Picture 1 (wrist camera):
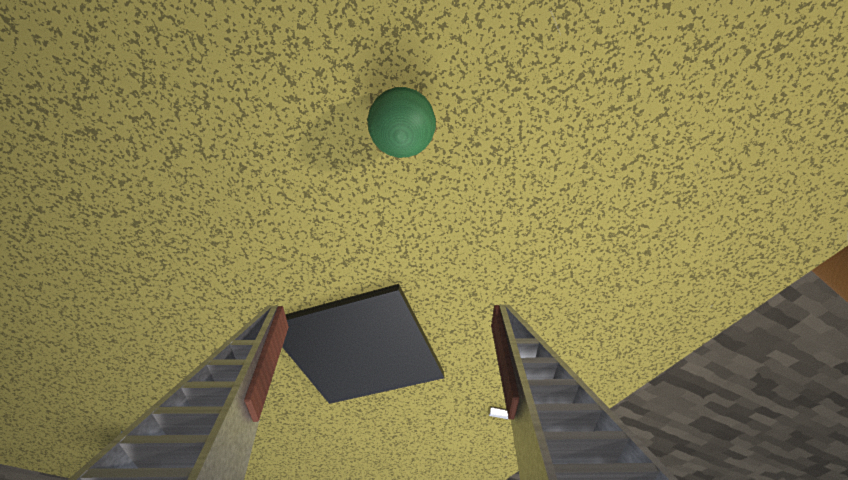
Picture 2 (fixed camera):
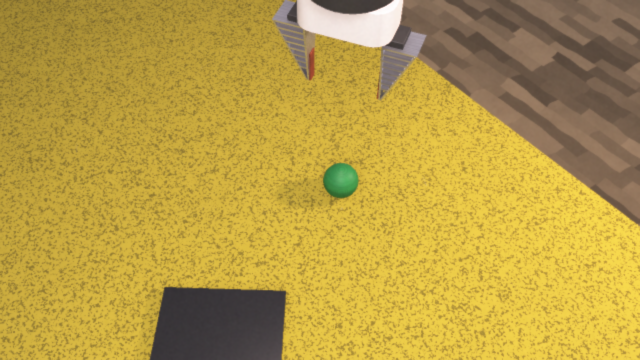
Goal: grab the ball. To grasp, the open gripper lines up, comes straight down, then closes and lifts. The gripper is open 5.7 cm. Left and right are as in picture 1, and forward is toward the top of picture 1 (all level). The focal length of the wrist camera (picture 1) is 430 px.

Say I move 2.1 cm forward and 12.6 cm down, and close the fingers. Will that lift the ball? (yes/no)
no

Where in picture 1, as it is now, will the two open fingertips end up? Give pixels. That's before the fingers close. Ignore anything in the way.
(342, 93) and (459, 94)
